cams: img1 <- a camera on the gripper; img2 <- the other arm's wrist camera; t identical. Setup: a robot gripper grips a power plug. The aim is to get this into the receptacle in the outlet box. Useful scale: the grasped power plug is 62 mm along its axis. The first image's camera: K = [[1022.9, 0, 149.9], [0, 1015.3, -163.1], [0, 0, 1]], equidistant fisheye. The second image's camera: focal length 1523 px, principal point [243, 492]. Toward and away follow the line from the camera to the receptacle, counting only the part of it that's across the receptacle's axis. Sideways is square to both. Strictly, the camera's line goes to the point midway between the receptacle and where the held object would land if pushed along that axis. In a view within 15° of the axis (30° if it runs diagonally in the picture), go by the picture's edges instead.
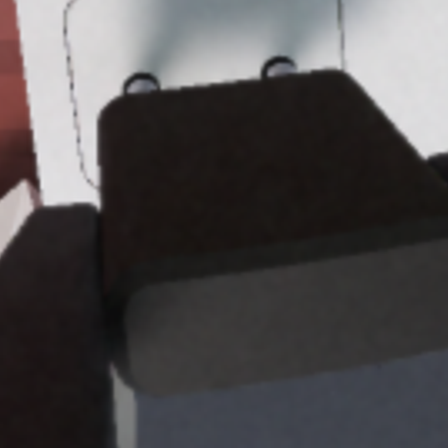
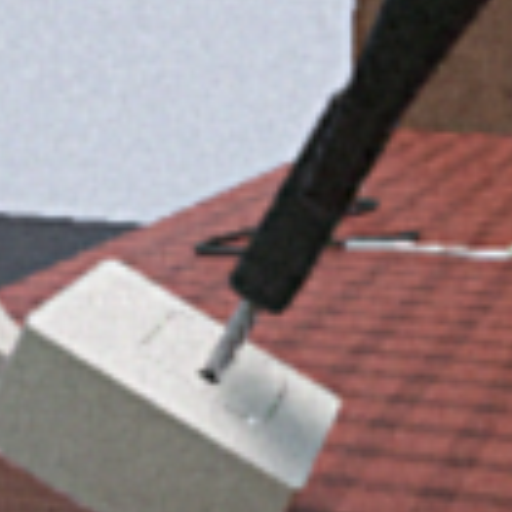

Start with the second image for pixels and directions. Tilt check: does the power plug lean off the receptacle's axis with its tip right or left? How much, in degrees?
0°
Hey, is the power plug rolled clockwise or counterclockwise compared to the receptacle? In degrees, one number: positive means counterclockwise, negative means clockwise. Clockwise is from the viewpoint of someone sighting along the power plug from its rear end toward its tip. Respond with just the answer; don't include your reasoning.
0
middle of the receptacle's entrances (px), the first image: [210, 82]
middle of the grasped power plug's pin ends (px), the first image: [212, 85]
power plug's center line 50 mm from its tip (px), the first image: [282, 253]
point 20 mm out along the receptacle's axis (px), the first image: [231, 133]
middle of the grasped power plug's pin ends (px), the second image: [221, 359]
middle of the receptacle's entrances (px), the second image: [217, 365]
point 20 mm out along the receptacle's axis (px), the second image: [263, 286]
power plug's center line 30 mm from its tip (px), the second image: [291, 239]
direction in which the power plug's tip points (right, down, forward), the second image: [-0.49, 0.79, 0.38]
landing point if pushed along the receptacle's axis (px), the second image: [218, 365]
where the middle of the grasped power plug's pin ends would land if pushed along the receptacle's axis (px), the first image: [211, 81]
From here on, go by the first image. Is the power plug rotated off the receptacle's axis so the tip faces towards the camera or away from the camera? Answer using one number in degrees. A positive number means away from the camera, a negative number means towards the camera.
0
